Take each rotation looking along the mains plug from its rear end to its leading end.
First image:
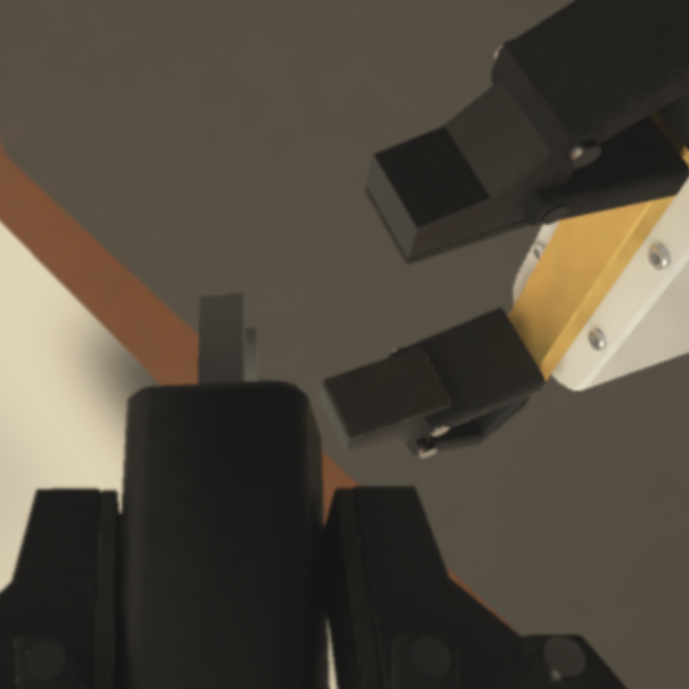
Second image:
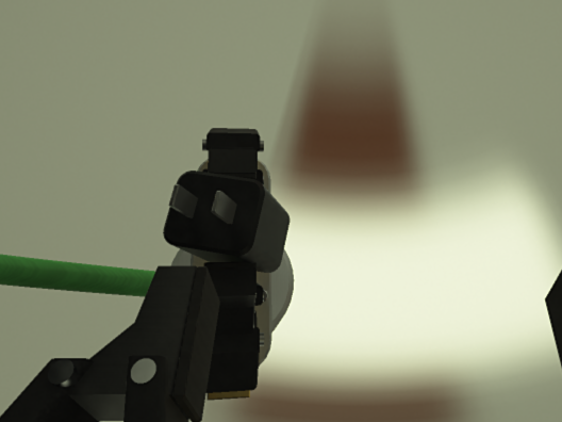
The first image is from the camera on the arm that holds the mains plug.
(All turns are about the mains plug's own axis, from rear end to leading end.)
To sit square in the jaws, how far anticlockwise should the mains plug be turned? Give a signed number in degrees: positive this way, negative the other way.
-14
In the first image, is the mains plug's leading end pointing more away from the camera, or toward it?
Away
